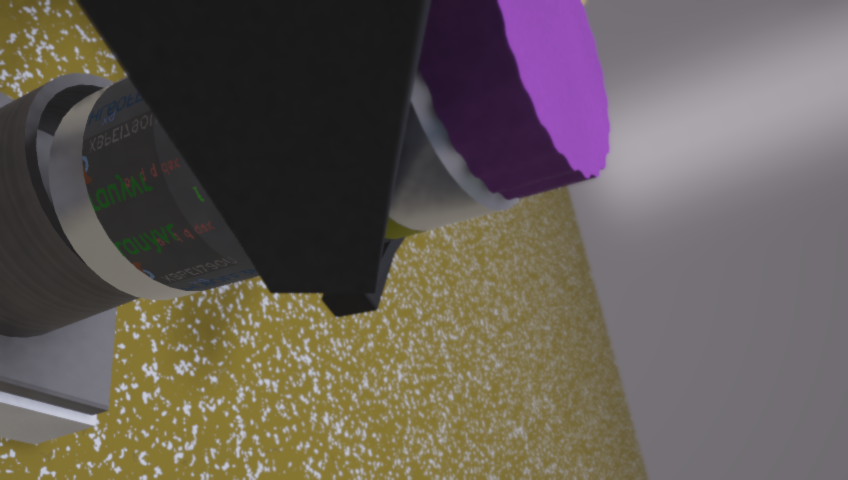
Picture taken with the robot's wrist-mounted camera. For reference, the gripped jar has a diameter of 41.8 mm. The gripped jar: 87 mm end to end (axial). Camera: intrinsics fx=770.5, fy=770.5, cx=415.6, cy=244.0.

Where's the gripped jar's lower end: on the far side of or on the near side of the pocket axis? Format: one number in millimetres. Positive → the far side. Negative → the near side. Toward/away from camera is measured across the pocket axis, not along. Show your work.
Leading end at (141, 196), pocket at (124, 181)
Gap along the axis ≈ 10.8 mm
Pushed straight in, it lands at (100, 214)
Its miss has a component of 36.2 px to the near side
Scale that way ≈ 3.22 px/mm
Offset = 36.2 / 3.22 = 11.2 mm
Answer: -11.2

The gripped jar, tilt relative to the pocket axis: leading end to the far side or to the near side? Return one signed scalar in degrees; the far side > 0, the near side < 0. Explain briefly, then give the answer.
If it were straight, the gripped jar would be seen about 53° from end-on
It's seen about 43° from end-on
Its tail end leans 53 - 43 = 10° to the near side, so its leading end points to the far side
Answer: 10

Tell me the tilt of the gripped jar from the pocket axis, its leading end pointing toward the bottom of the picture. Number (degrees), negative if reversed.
-2

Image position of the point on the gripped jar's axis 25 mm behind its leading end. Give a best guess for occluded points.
(234, 161)

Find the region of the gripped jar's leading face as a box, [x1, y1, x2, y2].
[52, 103, 214, 290]

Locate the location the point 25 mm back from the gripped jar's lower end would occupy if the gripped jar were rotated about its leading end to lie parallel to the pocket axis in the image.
(245, 151)

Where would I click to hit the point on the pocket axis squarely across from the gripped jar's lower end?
(163, 163)
